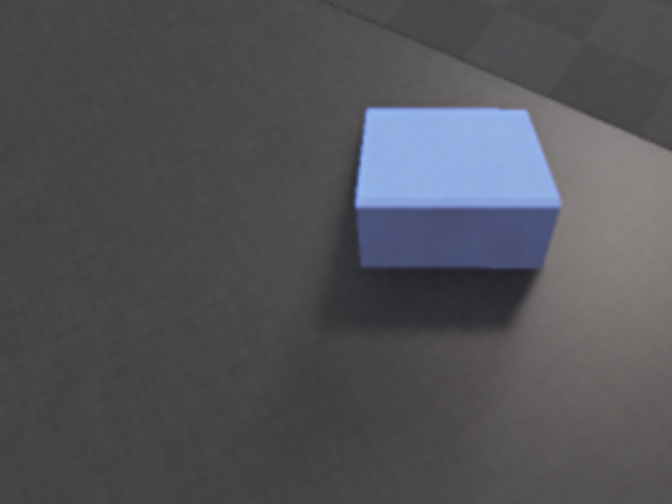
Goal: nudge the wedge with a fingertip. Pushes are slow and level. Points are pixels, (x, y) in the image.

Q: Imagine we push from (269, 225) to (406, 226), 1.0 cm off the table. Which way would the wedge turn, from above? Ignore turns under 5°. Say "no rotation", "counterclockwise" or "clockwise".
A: counterclockwise

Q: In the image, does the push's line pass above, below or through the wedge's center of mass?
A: Below it

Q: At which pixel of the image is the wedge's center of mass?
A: (451, 185)

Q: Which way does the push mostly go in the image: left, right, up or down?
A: right
